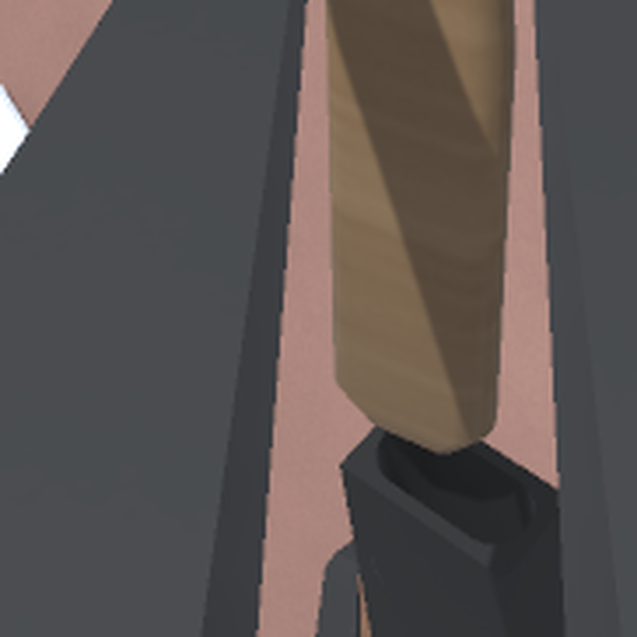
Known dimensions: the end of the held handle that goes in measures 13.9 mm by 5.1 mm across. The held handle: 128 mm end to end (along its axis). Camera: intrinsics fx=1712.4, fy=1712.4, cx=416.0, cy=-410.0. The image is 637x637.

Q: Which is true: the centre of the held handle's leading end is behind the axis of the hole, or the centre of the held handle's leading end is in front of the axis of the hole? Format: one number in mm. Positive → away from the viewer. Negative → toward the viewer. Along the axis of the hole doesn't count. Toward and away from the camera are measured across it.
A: +1.1
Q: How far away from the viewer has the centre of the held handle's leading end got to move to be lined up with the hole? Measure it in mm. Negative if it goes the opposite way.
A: -1.1
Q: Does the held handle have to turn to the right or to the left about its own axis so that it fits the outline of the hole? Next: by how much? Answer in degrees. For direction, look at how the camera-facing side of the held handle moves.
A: 14.8 deg left
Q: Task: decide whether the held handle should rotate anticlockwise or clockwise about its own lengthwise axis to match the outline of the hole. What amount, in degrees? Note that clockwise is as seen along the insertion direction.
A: 14.8 deg clockwise
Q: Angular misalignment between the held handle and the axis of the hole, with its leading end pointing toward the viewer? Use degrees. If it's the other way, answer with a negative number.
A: -5.6
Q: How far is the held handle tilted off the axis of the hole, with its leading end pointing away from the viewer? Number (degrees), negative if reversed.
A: +5.6
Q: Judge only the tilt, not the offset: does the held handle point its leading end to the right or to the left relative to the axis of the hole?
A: left
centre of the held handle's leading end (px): (414, 423)
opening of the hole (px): (453, 480)
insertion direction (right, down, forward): [0.11, 0.90, 0.42]
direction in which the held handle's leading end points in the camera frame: [-0.01, 0.87, 0.50]
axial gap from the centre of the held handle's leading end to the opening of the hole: 6.1 mm
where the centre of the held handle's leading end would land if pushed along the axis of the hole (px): (422, 474)
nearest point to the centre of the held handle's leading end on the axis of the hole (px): (445, 429)
